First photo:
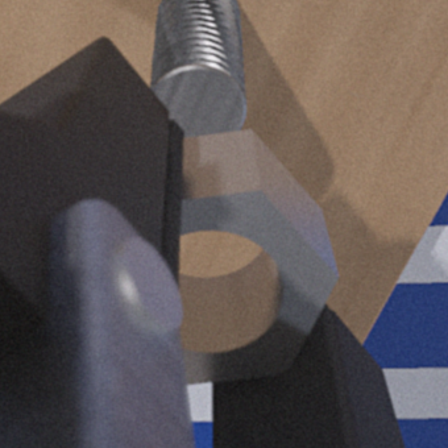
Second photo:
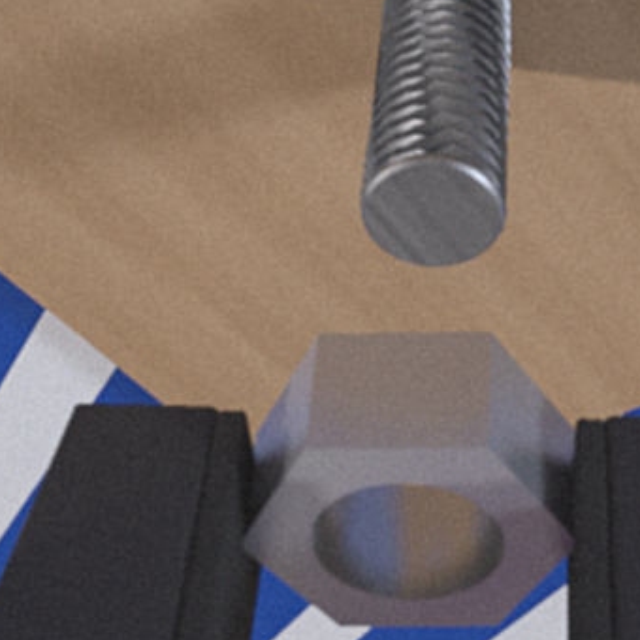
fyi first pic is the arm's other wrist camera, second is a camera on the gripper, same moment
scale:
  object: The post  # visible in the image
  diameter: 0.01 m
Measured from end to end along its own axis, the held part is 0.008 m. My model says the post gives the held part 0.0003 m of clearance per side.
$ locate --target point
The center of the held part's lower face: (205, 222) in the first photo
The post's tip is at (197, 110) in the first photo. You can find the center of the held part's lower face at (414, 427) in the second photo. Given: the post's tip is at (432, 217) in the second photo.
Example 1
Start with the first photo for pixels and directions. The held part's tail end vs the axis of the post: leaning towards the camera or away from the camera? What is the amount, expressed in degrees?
towards, 1 degree
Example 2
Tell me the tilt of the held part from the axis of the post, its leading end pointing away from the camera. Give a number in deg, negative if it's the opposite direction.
+1
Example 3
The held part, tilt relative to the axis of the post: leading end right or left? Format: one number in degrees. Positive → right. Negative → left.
-2
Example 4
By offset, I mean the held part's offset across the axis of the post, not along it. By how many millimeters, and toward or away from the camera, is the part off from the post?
0.6 mm toward the camera.
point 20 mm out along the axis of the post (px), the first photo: (195, 237)
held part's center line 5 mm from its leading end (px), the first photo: (208, 262)
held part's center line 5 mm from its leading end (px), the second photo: (410, 494)
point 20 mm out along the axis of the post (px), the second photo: (415, 452)
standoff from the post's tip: 18.9 mm
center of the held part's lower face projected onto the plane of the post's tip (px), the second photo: (431, 206)
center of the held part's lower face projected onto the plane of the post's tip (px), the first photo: (205, 104)
